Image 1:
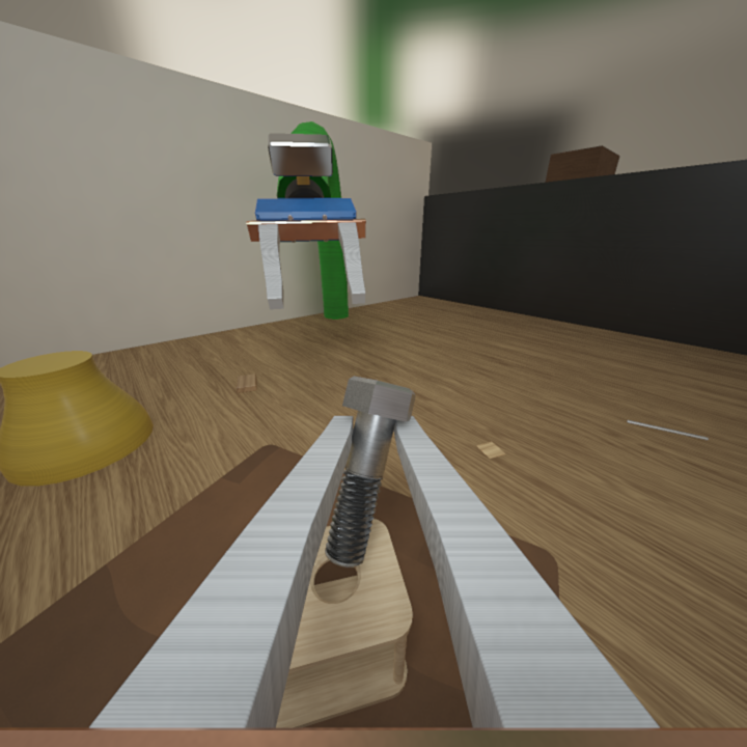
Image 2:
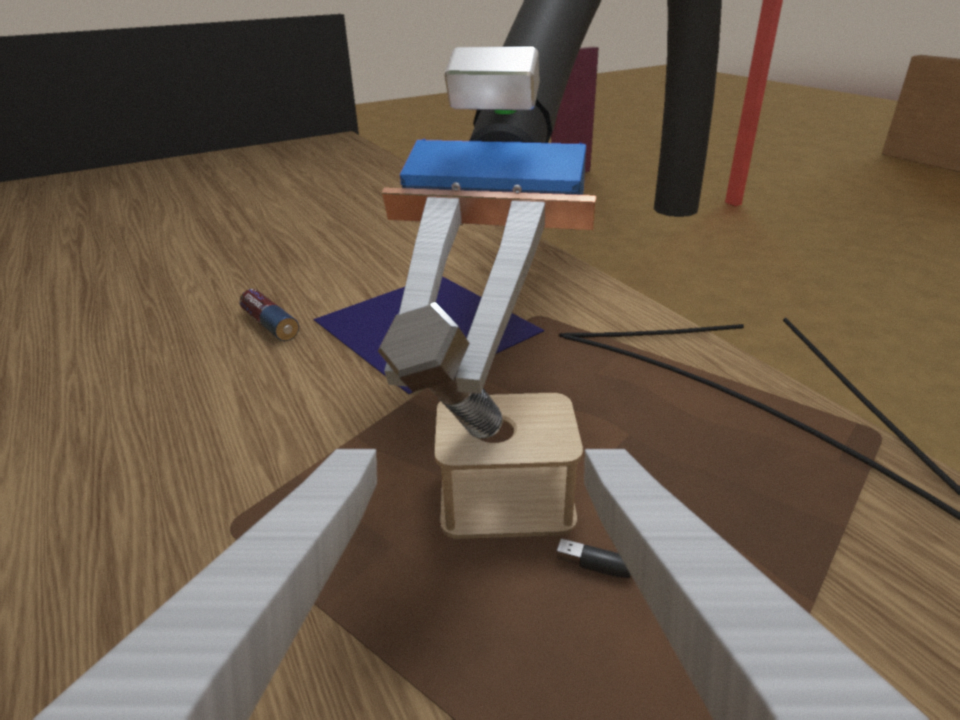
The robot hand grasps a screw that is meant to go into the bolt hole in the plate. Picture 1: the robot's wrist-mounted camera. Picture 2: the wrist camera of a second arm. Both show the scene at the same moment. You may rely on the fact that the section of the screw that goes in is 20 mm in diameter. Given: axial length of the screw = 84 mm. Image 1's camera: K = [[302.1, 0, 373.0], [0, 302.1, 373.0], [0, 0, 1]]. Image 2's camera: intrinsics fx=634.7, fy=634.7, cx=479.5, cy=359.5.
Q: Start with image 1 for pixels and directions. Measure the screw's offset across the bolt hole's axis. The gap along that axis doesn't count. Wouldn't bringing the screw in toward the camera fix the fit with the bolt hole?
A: Yes
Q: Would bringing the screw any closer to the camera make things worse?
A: No
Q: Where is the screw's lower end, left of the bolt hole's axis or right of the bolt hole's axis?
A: Right
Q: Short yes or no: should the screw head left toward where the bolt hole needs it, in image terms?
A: Yes
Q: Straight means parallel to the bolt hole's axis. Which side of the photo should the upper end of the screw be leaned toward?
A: The left.
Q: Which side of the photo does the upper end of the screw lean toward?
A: The right.
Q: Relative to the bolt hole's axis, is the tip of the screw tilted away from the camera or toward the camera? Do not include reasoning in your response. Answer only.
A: Toward
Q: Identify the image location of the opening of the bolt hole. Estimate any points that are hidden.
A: (335, 576)
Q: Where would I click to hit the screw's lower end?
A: (344, 555)
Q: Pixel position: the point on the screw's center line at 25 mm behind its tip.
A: (356, 503)
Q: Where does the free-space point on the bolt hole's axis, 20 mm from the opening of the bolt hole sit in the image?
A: (333, 547)
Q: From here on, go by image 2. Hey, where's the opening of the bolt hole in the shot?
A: (494, 428)
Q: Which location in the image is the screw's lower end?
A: (485, 421)
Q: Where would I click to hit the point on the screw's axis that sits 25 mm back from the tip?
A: (467, 400)
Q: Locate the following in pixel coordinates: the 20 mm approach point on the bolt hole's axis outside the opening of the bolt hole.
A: (493, 397)
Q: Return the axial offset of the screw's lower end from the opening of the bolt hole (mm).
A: 7
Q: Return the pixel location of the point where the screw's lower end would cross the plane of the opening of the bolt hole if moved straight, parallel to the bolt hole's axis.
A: (485, 433)
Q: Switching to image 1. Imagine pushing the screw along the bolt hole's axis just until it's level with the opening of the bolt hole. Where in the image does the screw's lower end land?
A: (344, 565)
